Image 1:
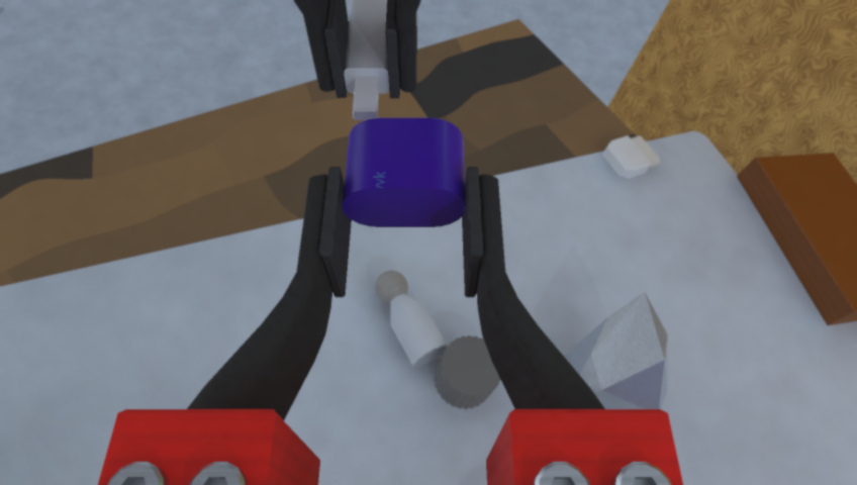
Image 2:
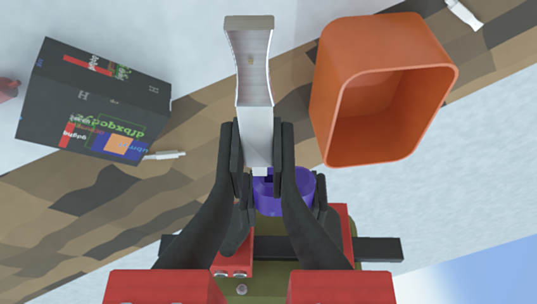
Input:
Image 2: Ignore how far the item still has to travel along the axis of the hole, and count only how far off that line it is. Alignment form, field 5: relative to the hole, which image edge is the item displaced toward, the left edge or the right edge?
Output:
Left edge
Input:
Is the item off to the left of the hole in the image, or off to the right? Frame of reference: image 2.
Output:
It's off to the left.
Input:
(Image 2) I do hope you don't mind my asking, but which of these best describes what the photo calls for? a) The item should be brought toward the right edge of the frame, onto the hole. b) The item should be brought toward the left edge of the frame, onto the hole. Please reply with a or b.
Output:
a
